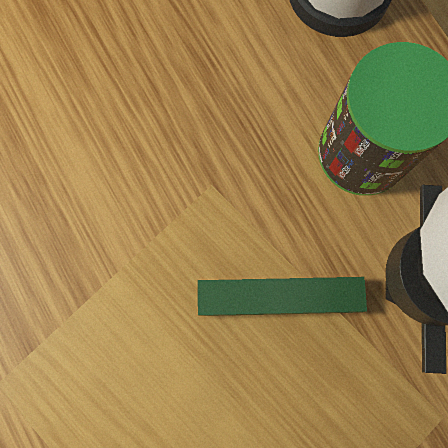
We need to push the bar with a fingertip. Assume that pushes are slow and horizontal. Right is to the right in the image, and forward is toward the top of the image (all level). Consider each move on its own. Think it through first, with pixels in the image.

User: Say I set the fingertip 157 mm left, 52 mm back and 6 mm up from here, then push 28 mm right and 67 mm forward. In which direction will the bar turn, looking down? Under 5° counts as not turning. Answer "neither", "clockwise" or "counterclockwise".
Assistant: Center of mass: [280, 296]
Path: [183, 359] to [221, 269]
Looking along the push, its line passes 50 mm left of the center of mass.
Pushing on the left turns it clockwise.
Answer: clockwise

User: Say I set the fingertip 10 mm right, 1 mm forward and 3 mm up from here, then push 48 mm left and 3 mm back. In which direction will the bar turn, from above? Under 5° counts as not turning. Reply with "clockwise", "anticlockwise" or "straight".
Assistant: Center of mass: [280, 296]
Path: [403, 289] to [341, 292]
The line of the push goes through the center of mass.
That leaves almost no lever to turn it.
Answer: straight

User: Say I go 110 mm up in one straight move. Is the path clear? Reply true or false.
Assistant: Path of the gripper's tip: [388, 290] to [444, 272]
Height above the table: 6 mm to 116 mm
Nothing is in the way.
Answer: true
